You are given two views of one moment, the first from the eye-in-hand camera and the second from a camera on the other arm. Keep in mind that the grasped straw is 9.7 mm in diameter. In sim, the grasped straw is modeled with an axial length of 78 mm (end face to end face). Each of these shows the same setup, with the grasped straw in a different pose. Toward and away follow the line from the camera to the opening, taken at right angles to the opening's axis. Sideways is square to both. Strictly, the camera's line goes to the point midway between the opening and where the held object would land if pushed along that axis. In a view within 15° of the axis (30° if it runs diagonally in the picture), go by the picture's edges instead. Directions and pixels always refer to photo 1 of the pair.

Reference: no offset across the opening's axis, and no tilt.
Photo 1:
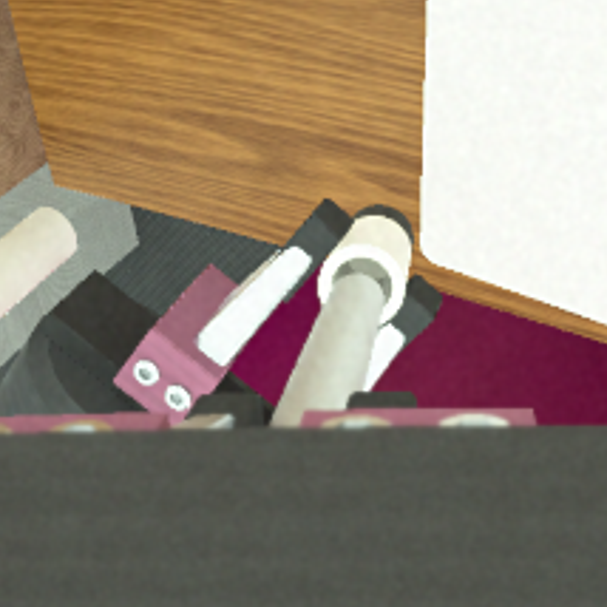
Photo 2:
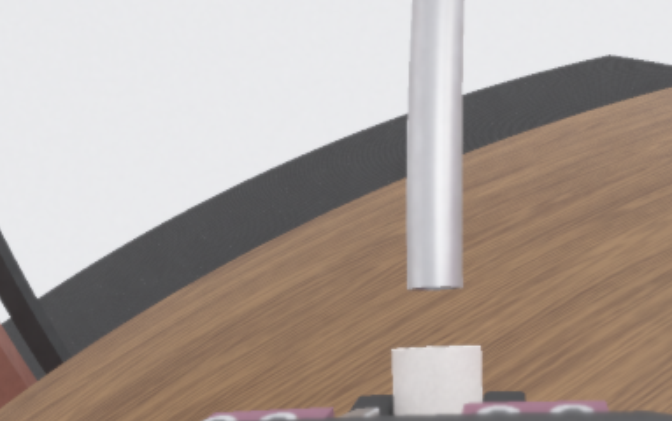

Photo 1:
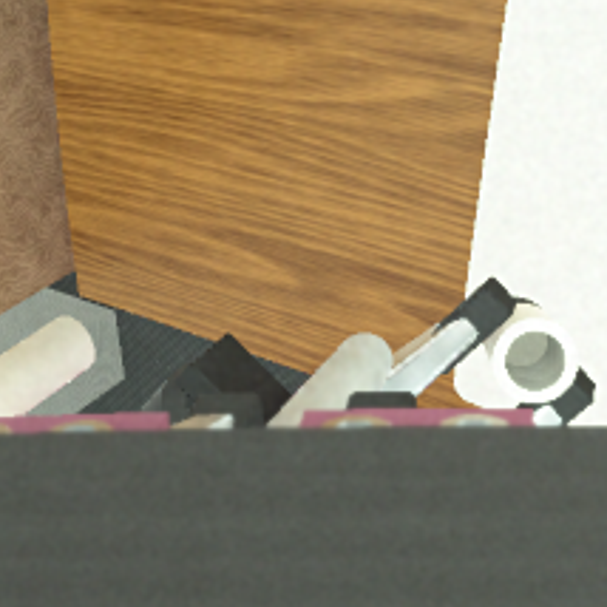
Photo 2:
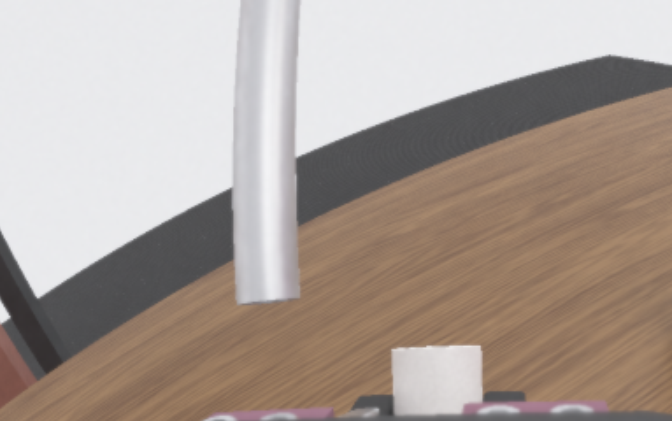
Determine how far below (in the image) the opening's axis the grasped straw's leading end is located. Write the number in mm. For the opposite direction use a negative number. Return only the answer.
-1.9

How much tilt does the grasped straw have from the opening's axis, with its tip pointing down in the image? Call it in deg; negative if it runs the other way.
0

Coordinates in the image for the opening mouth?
(535, 361)

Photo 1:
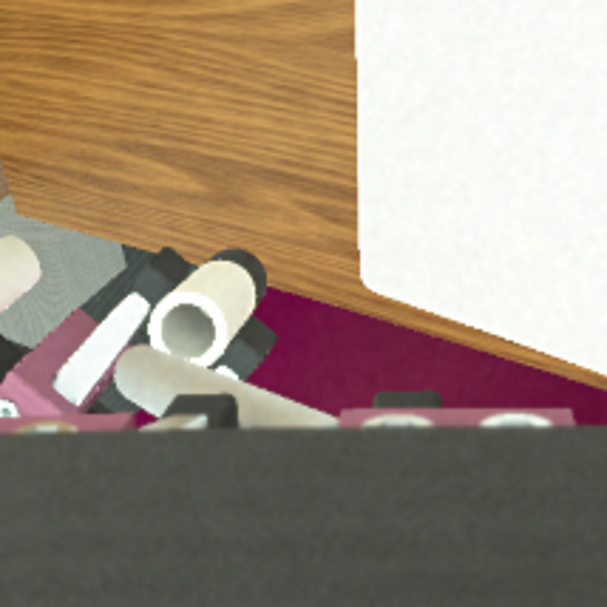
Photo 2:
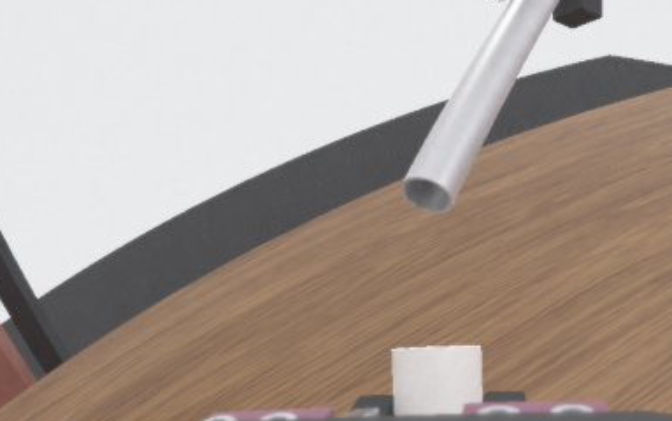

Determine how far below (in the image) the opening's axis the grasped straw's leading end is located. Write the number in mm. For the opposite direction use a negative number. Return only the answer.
0.0

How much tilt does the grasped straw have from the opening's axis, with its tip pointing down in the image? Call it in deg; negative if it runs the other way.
6

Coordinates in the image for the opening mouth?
(187, 331)

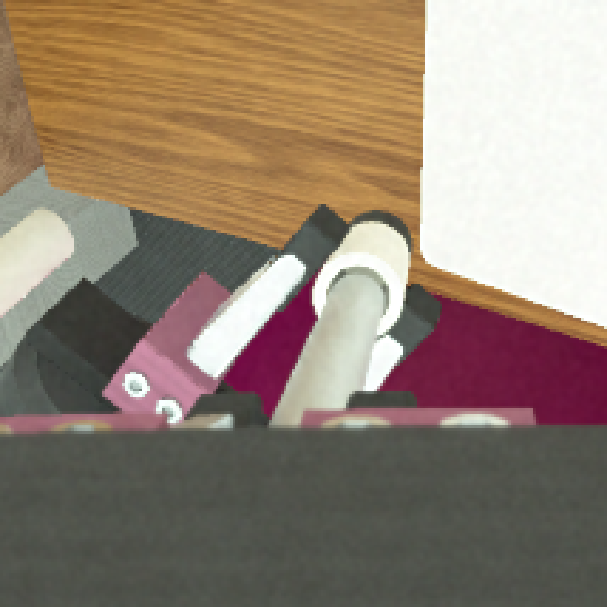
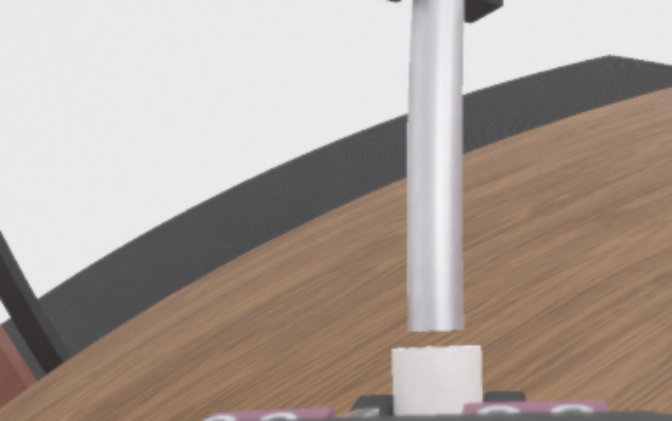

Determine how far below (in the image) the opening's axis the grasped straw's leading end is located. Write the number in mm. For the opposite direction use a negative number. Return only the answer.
0.1

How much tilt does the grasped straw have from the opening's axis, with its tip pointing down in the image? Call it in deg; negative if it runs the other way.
0

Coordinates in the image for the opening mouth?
(358, 297)

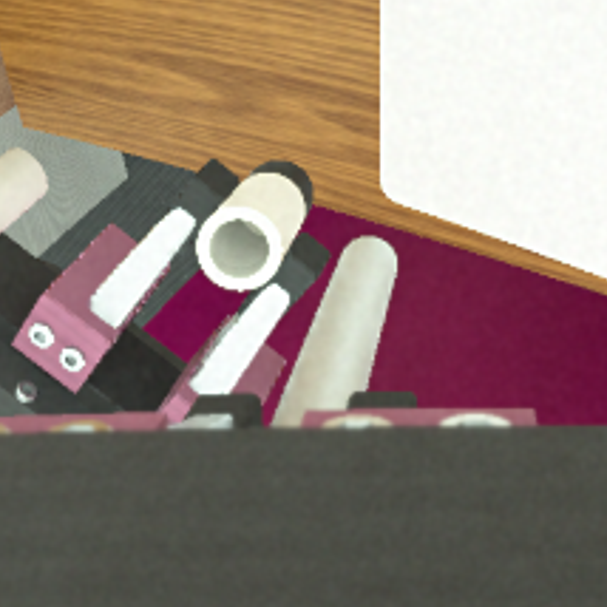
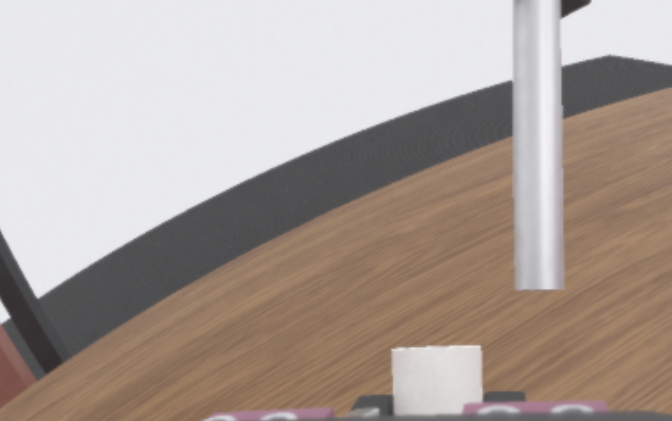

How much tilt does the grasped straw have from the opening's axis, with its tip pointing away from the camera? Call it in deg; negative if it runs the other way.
-3

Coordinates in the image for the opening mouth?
(239, 249)
